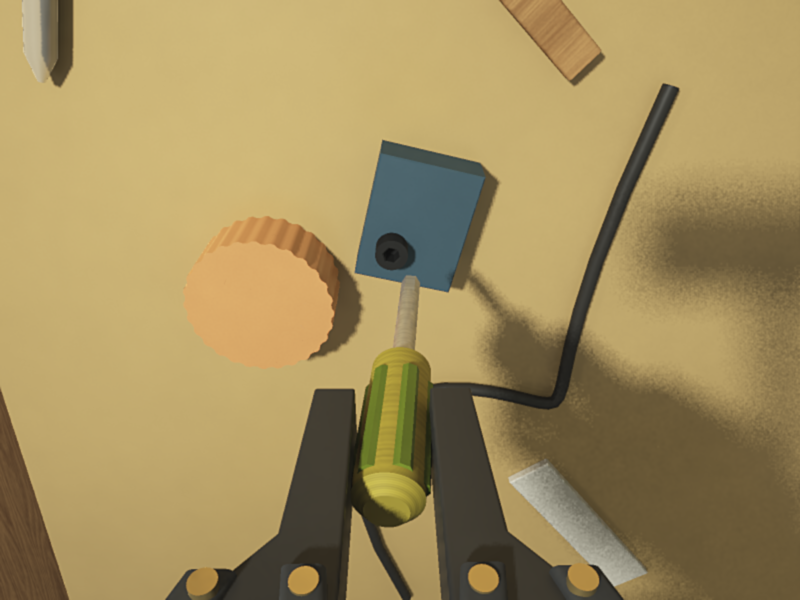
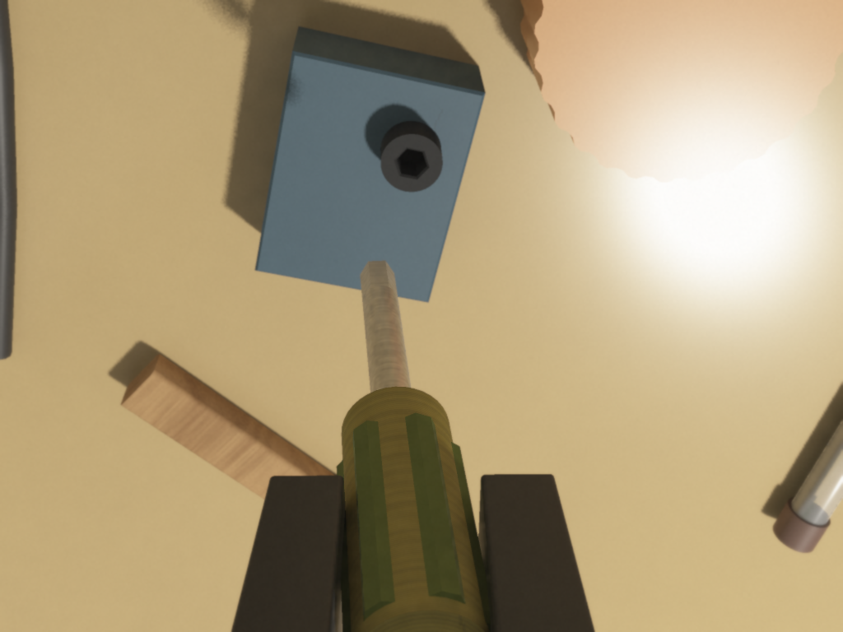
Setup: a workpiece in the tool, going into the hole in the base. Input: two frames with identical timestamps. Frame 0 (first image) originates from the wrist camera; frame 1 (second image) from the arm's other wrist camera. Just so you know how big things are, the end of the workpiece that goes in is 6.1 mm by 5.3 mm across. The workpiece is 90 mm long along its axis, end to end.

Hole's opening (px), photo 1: [391, 255]
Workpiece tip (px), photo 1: [410, 282]
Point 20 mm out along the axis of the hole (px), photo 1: [390, 281]
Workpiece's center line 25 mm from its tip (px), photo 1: [406, 324]
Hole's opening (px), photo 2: [411, 163]
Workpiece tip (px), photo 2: [377, 273]
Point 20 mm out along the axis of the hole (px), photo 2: [414, 205]
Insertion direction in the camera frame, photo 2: [-0.03, -0.51, 0.86]
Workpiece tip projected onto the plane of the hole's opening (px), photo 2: [377, 195]
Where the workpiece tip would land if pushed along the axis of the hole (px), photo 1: [409, 239]
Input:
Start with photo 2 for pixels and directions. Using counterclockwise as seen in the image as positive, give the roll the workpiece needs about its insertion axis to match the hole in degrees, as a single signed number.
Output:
-13
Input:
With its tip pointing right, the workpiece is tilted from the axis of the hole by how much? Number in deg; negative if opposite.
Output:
-4
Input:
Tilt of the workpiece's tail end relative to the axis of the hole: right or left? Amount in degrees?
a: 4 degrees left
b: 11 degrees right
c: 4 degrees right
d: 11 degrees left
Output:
c
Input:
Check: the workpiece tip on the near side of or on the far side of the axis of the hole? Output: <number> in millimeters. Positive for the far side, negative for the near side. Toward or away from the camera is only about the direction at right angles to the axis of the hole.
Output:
+6.9
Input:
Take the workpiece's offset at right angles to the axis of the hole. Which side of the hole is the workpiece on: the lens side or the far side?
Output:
the far side
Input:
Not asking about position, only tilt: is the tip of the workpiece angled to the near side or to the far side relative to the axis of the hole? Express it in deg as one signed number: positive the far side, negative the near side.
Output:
0
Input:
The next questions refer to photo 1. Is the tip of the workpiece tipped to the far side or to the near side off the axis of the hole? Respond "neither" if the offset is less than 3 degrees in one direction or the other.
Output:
neither
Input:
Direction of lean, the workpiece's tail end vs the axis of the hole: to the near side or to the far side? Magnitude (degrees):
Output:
0 degrees
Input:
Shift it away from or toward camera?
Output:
Away
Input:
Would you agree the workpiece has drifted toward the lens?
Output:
Yes
